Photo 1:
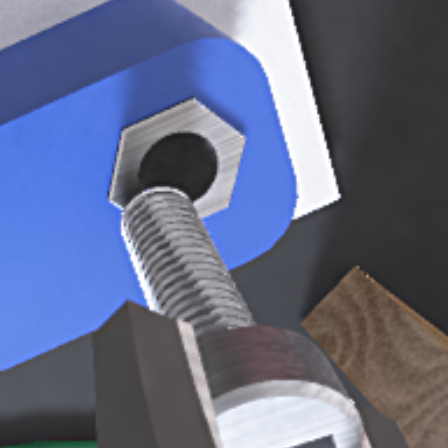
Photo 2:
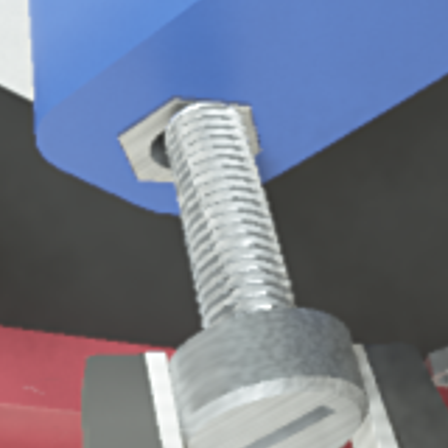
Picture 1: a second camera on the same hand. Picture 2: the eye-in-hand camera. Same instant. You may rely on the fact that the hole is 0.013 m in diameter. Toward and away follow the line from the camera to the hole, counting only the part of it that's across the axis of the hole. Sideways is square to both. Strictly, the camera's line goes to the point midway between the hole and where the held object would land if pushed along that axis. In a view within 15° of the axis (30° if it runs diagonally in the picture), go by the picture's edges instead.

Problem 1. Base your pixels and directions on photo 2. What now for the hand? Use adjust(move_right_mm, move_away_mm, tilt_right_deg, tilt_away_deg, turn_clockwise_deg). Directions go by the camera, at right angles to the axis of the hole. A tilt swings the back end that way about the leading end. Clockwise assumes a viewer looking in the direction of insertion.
adjust(-2.2, 7.2, -3, 8, 0)
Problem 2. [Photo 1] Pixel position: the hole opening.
(178, 170)
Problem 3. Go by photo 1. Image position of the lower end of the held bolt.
(156, 217)
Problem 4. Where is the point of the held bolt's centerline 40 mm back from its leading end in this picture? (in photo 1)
(239, 402)
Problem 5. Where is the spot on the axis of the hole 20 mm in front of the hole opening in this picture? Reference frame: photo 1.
(231, 228)
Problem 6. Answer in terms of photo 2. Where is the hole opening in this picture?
(191, 146)
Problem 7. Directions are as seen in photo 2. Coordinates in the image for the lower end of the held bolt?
(203, 129)
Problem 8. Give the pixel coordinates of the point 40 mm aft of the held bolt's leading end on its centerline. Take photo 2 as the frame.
(260, 367)
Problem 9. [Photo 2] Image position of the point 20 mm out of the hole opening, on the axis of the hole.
(209, 262)
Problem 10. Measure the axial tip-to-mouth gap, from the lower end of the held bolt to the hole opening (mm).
2 mm
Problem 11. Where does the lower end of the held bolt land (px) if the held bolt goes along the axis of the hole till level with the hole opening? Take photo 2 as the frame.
(201, 116)
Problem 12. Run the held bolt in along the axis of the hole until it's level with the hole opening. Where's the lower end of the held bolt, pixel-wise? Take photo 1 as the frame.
(151, 210)
